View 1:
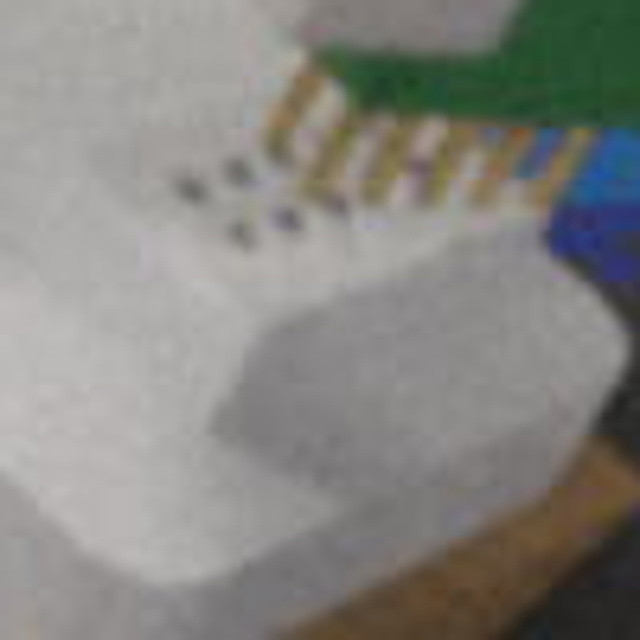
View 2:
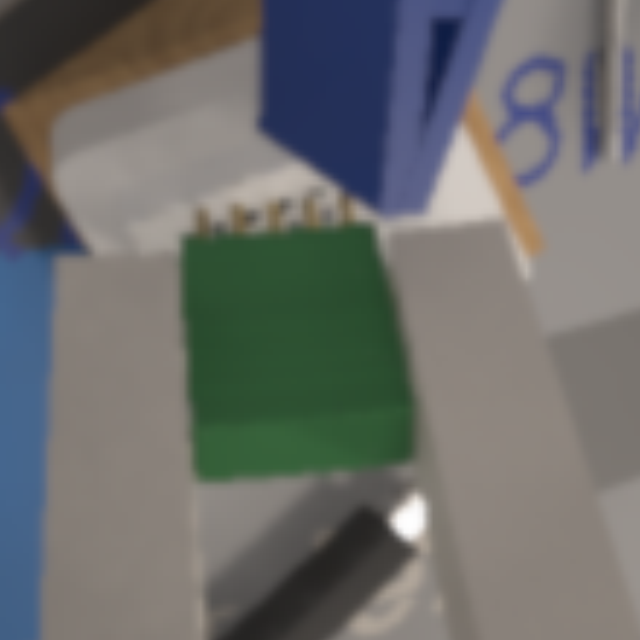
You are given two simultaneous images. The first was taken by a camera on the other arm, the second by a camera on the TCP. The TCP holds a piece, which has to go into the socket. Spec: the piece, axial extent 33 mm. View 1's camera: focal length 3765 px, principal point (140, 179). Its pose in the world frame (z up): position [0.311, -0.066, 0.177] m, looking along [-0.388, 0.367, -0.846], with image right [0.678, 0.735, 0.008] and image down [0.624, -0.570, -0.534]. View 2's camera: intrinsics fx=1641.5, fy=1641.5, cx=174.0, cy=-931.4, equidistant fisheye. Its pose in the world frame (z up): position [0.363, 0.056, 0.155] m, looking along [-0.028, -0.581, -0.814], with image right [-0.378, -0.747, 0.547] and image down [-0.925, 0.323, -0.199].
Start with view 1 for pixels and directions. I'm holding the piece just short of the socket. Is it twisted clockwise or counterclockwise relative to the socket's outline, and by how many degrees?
Clockwise, 19 degrees.
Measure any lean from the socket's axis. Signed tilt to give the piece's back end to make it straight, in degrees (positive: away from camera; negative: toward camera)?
-4°
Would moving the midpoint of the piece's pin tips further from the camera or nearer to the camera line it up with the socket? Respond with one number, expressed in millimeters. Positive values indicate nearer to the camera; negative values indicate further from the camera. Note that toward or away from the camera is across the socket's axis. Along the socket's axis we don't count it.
-4.8
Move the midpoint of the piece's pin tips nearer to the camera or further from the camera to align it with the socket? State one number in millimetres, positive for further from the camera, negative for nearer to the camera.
4.8
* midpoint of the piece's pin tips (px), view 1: (403, 177)
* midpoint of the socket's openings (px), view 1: (312, 178)
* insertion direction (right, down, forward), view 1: [-0.37, 0.75, 0.56]
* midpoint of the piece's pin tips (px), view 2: (273, 216)
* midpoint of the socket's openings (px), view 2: (257, 228)
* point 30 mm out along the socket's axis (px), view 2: (309, 422)
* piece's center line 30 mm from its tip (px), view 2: (301, 427)
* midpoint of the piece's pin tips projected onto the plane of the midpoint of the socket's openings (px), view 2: (264, 185)
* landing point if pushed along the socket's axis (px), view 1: (356, 264)
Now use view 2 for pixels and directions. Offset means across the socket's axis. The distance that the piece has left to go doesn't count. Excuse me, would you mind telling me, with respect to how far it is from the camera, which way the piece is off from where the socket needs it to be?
Too near the camera
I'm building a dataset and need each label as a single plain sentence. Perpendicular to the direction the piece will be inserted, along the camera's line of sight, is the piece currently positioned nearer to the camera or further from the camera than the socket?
It is positioned nearer to the camera.
